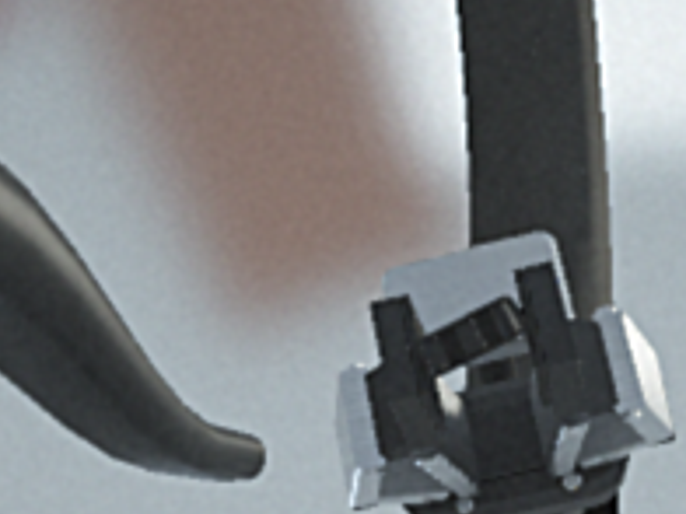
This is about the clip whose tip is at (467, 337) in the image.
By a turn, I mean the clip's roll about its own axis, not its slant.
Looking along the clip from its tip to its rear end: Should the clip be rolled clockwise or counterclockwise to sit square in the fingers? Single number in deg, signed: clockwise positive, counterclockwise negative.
15
